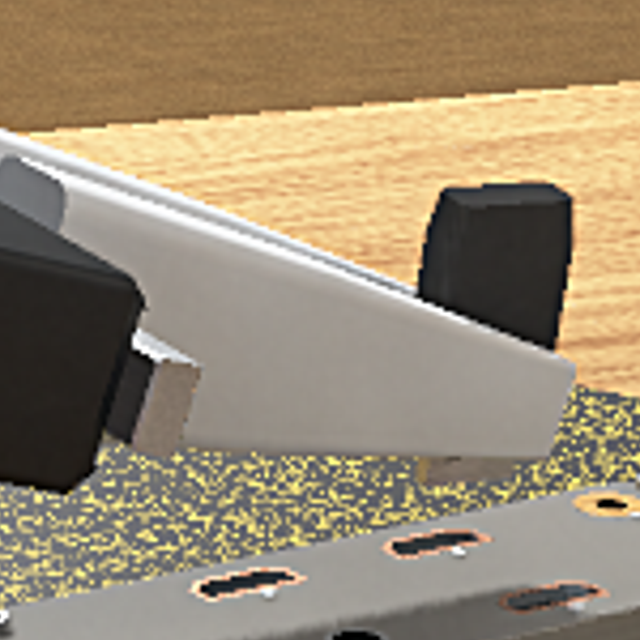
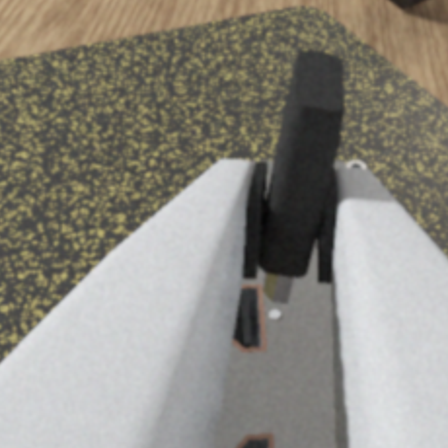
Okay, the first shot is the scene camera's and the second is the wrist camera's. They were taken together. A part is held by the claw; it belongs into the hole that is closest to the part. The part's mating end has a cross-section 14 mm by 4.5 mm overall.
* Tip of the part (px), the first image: (460, 476)
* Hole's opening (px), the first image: (433, 542)
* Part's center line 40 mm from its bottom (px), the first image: (505, 202)
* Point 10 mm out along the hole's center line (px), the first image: (437, 473)
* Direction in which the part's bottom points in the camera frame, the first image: [-0.15, 0.93, 0.32]
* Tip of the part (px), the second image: (277, 275)
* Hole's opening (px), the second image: (246, 316)
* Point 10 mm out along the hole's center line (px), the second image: (247, 278)
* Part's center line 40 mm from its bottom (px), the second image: (318, 85)
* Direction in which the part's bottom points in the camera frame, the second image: [-0.20, 0.84, 0.50]
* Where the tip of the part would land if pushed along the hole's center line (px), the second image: (274, 317)
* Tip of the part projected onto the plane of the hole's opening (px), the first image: (454, 554)
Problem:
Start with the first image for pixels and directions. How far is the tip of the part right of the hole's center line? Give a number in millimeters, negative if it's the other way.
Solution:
3.1
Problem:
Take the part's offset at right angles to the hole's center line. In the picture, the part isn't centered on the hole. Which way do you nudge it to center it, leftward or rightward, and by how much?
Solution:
Leftward, 3.1 mm
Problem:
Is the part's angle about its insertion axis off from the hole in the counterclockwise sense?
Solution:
No.
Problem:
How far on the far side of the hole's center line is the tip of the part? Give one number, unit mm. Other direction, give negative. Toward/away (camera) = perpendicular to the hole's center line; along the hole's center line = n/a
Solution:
-4.3
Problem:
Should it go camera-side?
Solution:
No.
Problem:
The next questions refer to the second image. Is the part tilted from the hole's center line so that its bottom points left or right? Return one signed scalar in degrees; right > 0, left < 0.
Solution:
-7
